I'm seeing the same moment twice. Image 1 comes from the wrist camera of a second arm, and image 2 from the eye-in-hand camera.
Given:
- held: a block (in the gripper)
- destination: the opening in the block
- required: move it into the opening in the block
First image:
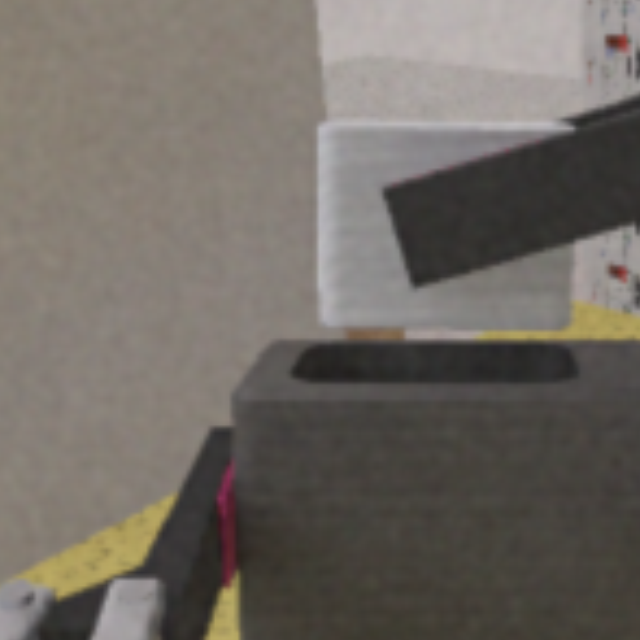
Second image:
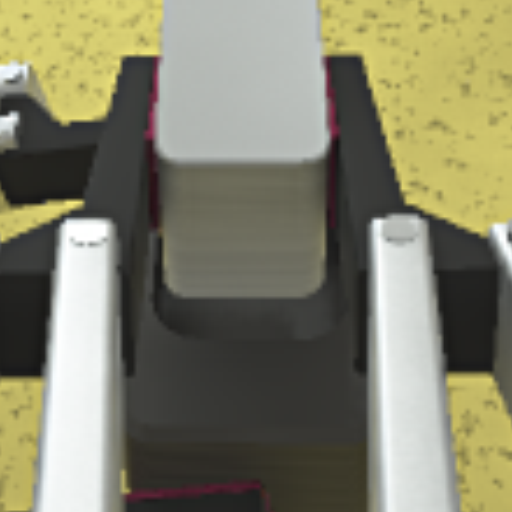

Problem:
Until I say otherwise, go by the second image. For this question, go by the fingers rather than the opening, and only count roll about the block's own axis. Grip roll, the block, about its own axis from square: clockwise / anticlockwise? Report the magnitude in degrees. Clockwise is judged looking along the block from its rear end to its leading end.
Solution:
0 degrees
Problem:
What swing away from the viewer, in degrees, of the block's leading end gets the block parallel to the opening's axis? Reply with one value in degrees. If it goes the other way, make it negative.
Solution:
-1
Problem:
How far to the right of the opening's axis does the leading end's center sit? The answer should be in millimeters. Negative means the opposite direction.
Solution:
-1.1
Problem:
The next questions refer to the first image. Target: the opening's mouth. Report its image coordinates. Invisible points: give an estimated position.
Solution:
[435, 361]
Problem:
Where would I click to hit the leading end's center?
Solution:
[445, 315]
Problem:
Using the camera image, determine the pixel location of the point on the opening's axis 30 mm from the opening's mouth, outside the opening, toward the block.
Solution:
[435, 175]
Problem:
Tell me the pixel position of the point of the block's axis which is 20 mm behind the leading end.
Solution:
[446, 190]
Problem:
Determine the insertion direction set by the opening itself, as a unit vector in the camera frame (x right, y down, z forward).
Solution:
[0.00, 0.99, 0.16]
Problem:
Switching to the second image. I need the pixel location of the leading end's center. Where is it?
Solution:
[243, 195]
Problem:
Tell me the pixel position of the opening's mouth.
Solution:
[250, 218]
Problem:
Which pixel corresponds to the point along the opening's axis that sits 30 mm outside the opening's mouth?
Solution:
[249, 88]
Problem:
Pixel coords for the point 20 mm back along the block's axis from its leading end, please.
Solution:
[242, 107]
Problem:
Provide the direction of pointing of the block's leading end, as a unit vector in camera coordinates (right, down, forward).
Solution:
[0.01, 0.78, 0.62]
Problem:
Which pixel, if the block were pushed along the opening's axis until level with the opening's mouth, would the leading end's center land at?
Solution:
[243, 226]
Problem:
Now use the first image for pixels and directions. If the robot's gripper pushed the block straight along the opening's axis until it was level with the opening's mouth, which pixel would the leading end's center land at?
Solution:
[445, 362]
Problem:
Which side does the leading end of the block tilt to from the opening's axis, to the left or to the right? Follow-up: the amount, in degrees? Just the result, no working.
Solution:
1 degree left
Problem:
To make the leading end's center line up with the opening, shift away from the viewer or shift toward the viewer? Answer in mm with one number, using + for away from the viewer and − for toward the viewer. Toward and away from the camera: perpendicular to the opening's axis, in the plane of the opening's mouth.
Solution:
1.1
